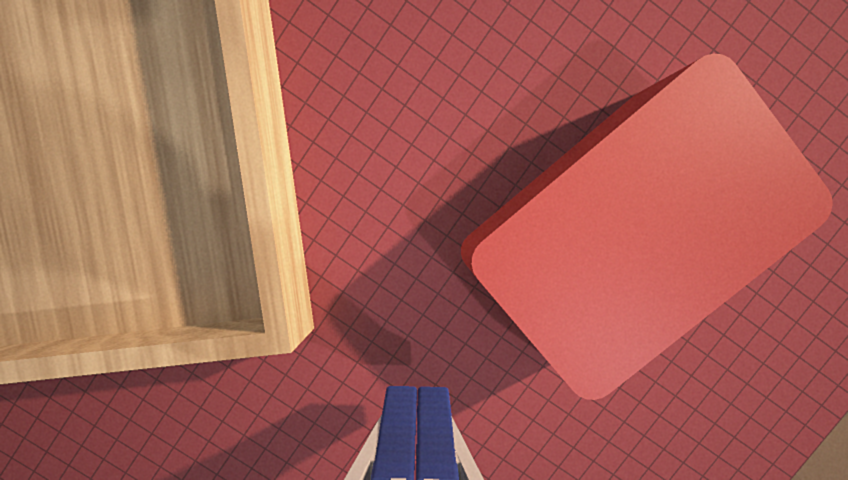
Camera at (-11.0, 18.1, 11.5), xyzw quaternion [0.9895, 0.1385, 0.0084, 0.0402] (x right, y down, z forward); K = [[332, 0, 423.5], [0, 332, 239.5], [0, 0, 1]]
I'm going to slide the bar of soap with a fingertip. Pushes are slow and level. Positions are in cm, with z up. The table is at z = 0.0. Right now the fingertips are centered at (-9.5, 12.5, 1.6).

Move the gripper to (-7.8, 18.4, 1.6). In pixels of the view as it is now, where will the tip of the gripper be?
(526, 231)

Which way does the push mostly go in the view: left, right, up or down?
up

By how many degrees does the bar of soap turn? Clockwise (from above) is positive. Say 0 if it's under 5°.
16
